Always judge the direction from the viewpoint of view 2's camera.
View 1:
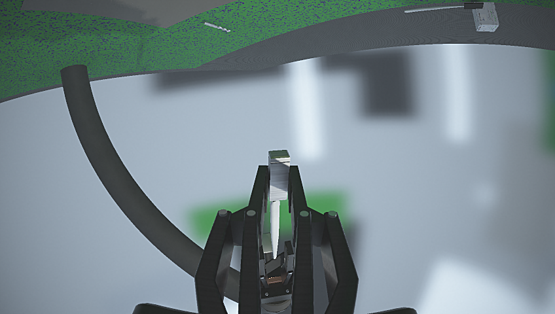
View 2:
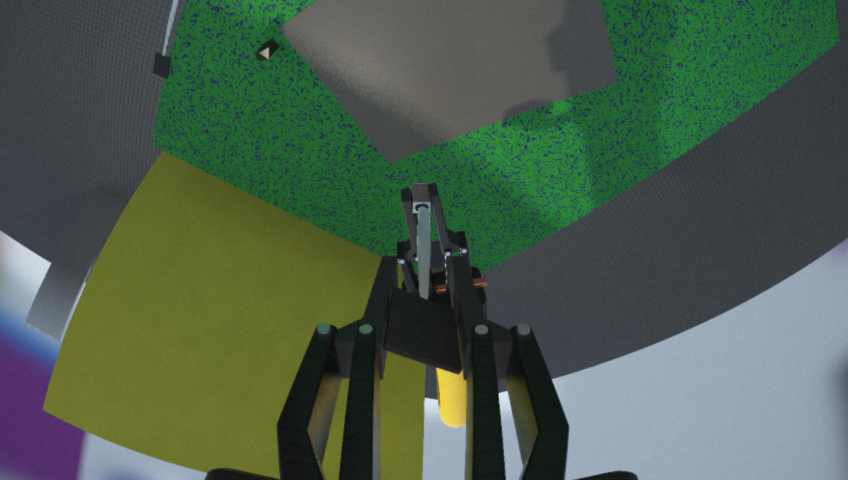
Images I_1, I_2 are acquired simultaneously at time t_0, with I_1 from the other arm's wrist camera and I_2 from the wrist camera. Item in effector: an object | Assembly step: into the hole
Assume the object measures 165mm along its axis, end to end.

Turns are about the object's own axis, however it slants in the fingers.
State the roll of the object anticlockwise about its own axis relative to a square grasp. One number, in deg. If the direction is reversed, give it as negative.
-25
